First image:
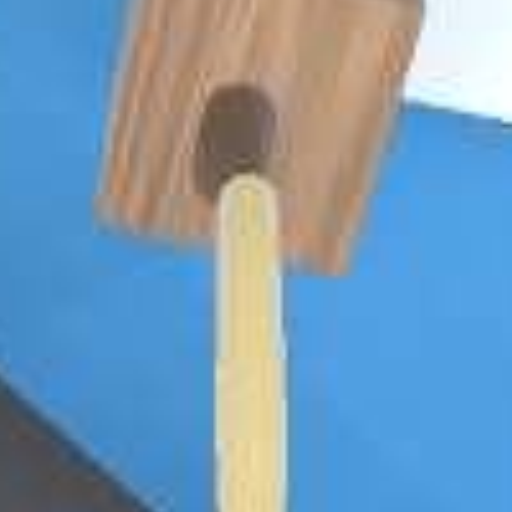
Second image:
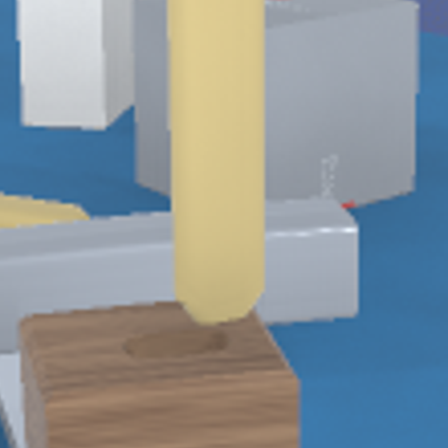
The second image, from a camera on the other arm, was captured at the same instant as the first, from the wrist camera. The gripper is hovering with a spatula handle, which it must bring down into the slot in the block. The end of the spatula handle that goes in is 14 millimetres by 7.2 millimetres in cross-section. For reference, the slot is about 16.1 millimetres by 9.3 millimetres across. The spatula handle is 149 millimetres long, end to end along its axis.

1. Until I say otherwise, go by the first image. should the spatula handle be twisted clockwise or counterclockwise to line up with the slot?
clockwise
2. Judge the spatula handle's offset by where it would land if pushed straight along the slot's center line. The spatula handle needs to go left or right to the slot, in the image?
Left
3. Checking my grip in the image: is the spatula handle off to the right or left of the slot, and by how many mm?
Right, 1.8 mm
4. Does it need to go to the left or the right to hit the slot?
left
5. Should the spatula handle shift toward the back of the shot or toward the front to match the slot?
Toward the front
